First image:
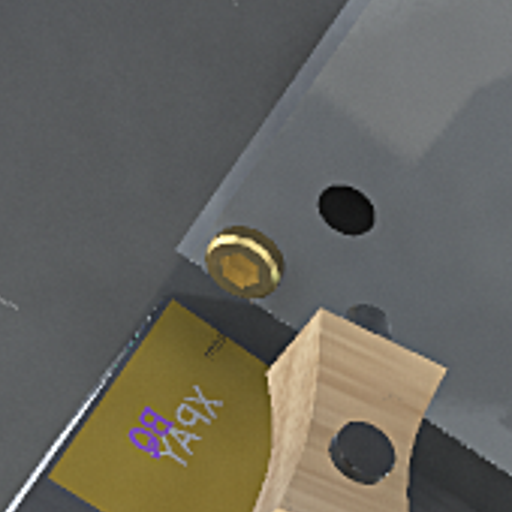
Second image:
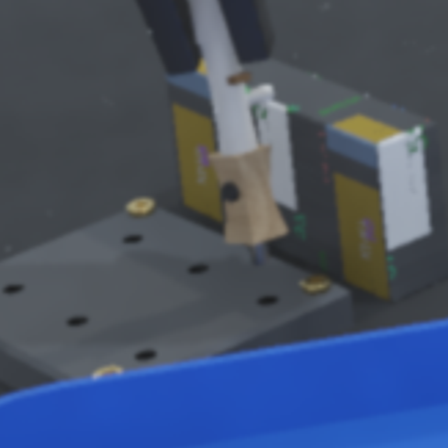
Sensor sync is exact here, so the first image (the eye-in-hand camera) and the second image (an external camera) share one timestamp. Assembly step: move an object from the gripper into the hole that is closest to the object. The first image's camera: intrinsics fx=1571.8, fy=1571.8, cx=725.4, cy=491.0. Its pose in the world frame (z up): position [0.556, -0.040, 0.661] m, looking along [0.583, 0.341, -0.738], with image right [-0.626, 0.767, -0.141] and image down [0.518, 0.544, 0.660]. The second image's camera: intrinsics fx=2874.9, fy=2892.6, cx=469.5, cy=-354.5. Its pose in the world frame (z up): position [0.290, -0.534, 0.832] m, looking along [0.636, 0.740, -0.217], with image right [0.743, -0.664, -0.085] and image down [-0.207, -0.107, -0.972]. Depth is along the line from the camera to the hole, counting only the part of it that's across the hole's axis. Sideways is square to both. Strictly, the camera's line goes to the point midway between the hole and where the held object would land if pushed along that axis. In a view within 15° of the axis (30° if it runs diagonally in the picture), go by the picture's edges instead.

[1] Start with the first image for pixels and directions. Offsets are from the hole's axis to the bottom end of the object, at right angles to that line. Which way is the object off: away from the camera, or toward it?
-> away

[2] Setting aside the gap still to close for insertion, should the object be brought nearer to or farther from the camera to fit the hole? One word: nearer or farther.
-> nearer

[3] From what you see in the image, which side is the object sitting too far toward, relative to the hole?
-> The right

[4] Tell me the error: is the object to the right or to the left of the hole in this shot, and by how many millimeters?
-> To the right, 6.0 millimeters

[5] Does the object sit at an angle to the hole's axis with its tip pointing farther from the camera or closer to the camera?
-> closer

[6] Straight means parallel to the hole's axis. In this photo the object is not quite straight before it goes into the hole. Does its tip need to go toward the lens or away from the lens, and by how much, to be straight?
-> Away from the lens, 5°

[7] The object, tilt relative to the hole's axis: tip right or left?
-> left

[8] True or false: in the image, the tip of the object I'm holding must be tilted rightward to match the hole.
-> True
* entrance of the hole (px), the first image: (346, 210)
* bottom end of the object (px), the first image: (366, 319)
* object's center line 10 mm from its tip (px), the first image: (350, 406)
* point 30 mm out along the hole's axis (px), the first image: (216, 426)
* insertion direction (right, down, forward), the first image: [0.14, -0.66, 0.74]
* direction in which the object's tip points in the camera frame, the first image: [0.00, -0.79, 0.61]
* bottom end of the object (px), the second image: (261, 262)
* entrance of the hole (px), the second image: (267, 300)
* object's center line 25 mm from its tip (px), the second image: (240, 156)
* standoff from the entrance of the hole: 6.0 mm
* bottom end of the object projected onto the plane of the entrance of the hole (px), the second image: (264, 286)
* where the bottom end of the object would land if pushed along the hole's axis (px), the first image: (387, 281)

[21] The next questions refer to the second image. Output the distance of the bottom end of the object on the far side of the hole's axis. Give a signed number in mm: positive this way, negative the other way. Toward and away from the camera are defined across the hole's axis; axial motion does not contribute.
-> 7.6

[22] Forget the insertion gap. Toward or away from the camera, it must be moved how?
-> Toward the camera
